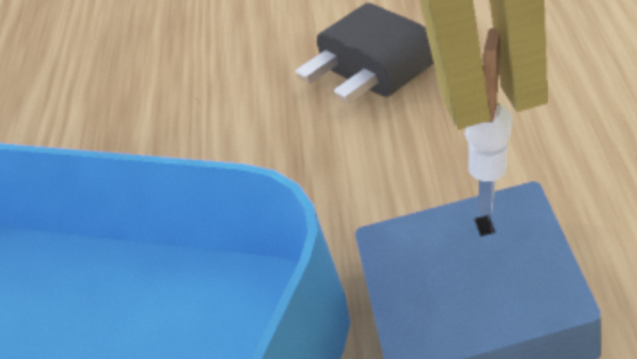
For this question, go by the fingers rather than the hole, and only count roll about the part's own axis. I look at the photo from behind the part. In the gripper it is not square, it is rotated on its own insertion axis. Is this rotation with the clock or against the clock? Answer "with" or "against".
with
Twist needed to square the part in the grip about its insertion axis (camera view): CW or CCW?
CCW
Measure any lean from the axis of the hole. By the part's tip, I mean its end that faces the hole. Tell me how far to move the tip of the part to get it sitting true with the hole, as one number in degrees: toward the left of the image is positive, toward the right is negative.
-7°
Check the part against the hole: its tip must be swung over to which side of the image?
Right
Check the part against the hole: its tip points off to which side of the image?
Left
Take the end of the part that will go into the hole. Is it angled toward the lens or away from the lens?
Away from the lens
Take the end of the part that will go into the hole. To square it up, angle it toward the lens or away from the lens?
Toward the lens
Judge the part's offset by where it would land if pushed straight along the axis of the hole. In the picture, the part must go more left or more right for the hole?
More left
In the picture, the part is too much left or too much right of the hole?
Too much right
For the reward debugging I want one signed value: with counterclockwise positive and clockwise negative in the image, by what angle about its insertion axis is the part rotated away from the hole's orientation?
-24°
